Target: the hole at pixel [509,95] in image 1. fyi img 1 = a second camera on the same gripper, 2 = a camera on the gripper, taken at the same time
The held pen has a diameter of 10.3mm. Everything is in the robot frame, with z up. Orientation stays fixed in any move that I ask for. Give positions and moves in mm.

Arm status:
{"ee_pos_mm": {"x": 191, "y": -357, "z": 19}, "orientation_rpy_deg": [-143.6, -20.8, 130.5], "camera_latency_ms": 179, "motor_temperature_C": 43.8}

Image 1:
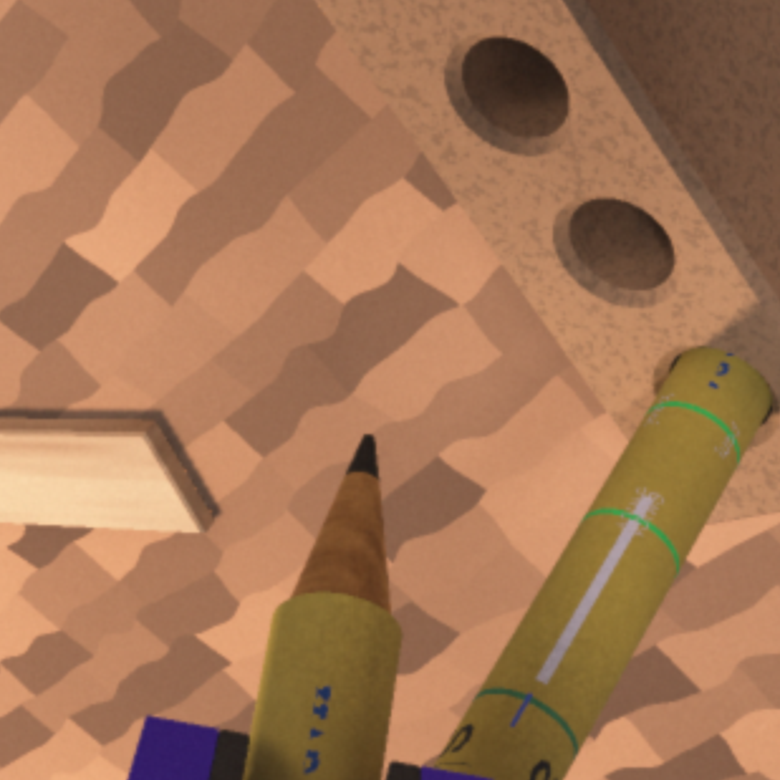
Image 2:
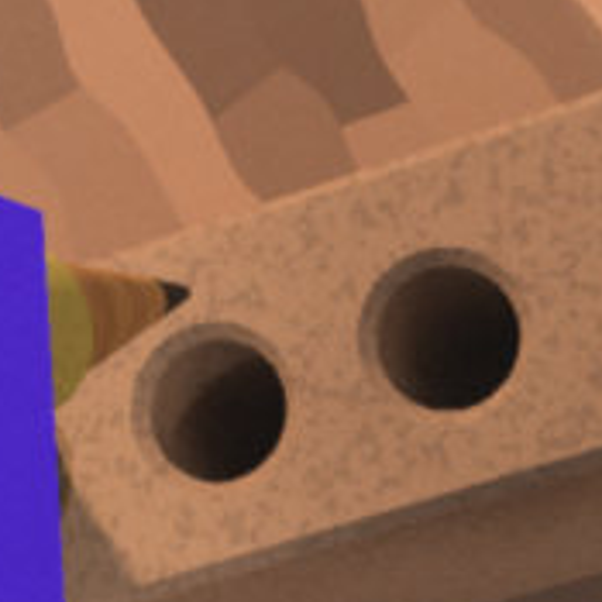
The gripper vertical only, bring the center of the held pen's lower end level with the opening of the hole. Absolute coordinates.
{"x": 191, "y": -357, "z": -20}
